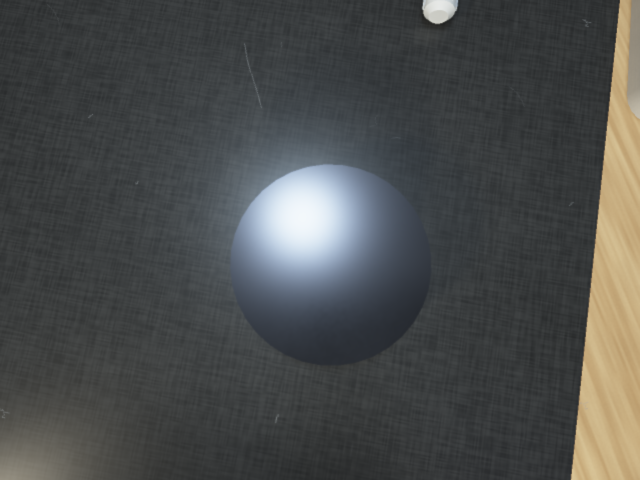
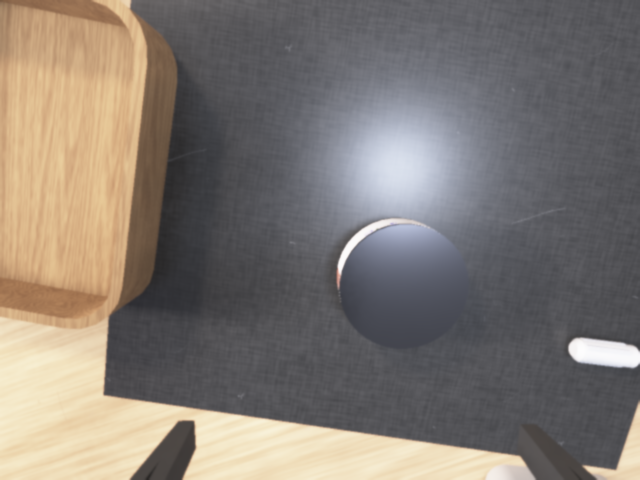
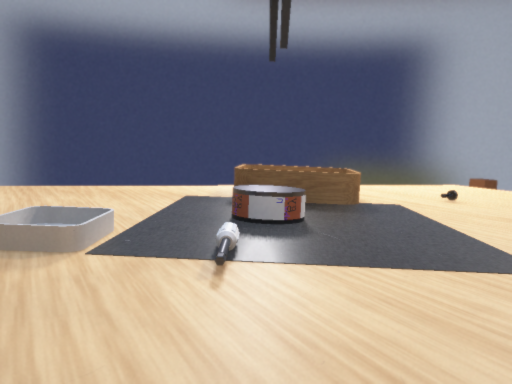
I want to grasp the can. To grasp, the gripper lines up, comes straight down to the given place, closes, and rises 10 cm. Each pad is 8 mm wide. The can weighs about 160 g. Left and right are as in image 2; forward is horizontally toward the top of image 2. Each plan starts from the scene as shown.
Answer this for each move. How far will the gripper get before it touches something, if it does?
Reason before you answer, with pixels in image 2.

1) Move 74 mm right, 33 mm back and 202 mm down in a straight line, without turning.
Path of the gripper's tip: (357, 436) to (429, 300)
Height above the table: 196 mm to -6 mm
After 174 mm, a finger hits the can at (356, 304).
Answer: About 174 mm

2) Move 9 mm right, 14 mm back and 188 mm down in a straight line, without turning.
Path of the gripper's tip: (357, 436) to (345, 282)
Height above the table: 196 mm to 8 mm
After 163 mm, a finger hits the can at (414, 296).
Answer: About 163 mm

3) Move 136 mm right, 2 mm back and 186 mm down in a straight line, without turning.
Path of the gripper's tip: (357, 436) to (525, 265)
Height above the table: 196 mm to 10 mm
After 201 mm, a finger hits the can at (448, 268).
Answer: About 201 mm
